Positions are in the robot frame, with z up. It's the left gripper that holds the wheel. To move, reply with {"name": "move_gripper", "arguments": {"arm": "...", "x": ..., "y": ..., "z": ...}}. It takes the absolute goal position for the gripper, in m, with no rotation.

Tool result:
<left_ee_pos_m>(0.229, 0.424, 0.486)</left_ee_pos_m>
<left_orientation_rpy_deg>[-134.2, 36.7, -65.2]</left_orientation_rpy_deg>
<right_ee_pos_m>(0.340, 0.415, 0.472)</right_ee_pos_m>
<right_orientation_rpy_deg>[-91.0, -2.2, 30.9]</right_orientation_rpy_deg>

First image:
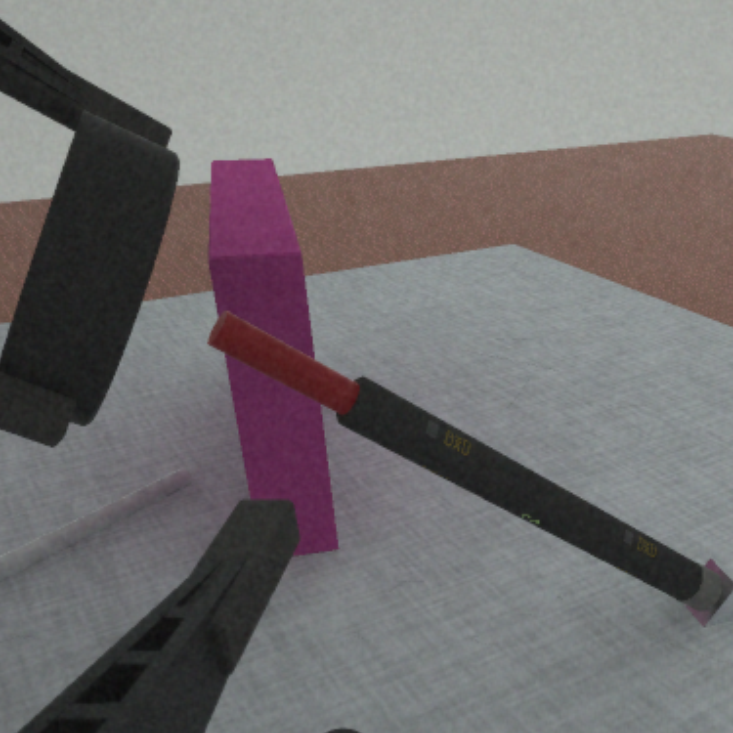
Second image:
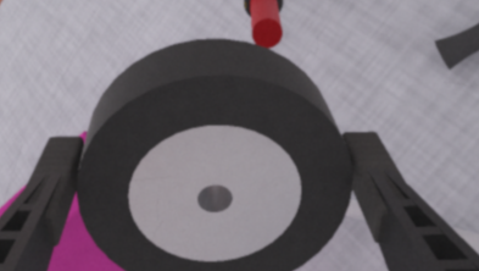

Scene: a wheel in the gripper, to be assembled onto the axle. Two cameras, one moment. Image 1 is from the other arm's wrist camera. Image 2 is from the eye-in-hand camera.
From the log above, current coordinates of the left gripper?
(0.229, 0.424, 0.486)
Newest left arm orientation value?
[-134.2, 36.7, -65.2]
